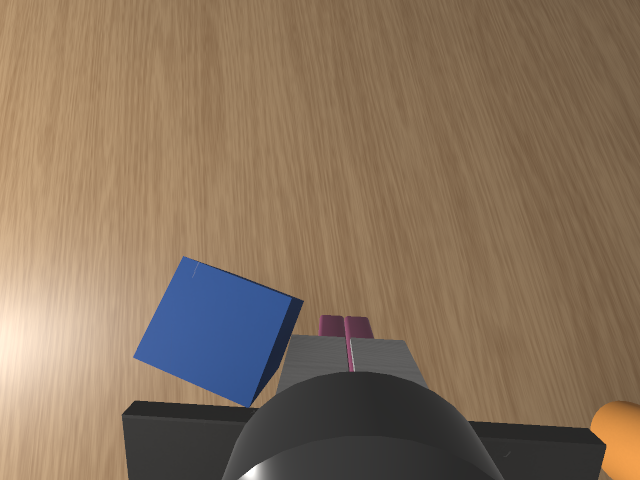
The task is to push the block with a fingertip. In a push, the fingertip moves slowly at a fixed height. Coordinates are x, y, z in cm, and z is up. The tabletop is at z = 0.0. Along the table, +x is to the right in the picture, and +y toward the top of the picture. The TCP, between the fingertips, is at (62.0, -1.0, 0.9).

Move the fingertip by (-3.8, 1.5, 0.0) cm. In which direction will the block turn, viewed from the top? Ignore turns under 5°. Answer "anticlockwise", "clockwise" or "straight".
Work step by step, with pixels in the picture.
The push goes from (342, 335) to (271, 305).
In the picture, it goes mostly left.
The center of mass is at (239, 322). Projected to the push's height, it's at (251, 319).
The push's line passes above the center of mass.
Pushing left, above the center of mass, turns it counterclockwise.
Answer: anticlockwise

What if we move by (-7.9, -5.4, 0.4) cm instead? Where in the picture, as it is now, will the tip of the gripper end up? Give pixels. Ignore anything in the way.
(175, 458)

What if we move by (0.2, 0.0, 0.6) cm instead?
(346, 336)

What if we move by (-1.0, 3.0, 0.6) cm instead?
(323, 276)

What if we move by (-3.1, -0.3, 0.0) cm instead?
(283, 342)
